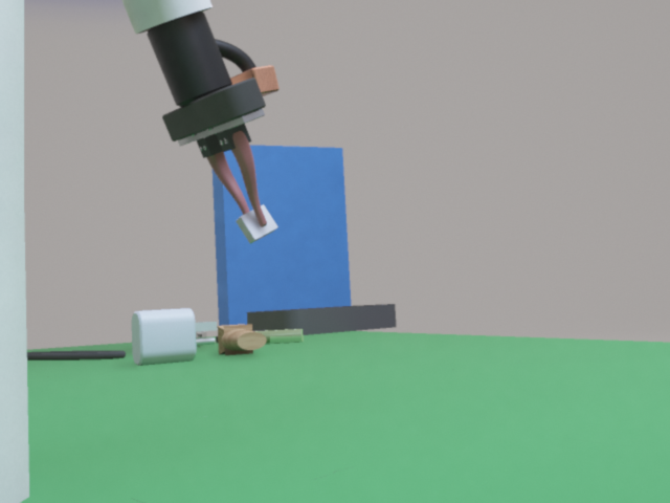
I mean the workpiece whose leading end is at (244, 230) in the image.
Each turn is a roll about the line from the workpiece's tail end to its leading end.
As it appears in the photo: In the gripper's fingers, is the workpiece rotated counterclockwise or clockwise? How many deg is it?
counterclockwise, 18.4°
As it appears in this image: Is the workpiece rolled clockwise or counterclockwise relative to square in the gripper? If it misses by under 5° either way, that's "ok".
counterclockwise
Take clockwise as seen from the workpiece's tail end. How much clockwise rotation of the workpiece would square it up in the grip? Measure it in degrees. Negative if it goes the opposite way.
-18.4
